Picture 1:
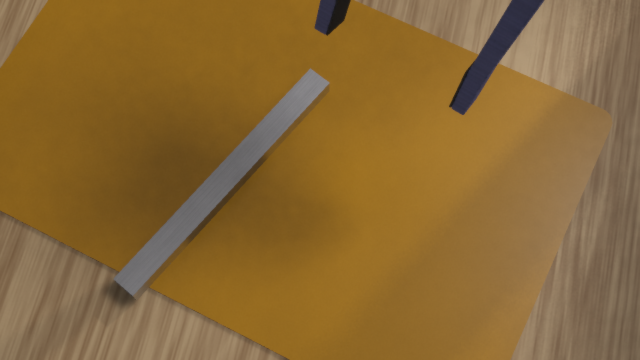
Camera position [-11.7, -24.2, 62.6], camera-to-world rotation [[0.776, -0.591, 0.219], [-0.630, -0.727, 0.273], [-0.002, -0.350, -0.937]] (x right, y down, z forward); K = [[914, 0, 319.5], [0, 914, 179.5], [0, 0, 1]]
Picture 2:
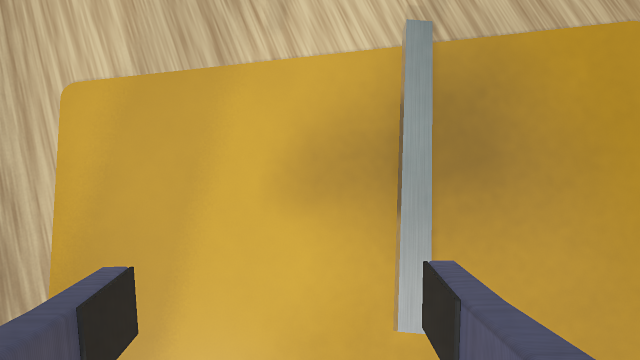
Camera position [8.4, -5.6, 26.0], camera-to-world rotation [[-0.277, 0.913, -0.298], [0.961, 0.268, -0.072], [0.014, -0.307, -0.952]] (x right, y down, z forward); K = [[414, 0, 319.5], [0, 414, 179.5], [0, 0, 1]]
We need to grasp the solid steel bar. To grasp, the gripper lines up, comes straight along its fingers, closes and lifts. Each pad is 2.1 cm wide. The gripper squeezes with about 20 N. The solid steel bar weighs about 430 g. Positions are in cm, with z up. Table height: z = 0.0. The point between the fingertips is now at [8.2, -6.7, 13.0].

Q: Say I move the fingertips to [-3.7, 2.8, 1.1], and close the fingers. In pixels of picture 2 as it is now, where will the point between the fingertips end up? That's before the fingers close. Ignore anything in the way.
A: [491, 162]

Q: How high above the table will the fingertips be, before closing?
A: 1.1 cm

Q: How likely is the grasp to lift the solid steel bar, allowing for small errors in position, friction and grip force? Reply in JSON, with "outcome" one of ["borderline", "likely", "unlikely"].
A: {"outcome": "unlikely"}

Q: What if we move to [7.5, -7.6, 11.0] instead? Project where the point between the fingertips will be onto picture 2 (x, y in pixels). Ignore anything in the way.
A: [266, 272]

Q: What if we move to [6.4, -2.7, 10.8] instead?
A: [407, 281]

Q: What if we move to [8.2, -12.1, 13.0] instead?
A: [113, 247]

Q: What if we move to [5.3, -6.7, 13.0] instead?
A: [308, 207]

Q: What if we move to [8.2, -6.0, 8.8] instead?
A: [303, 305]

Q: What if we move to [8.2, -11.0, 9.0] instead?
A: [185, 269]

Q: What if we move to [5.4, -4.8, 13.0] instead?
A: [362, 226]

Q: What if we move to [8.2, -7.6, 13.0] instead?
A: [249, 288]
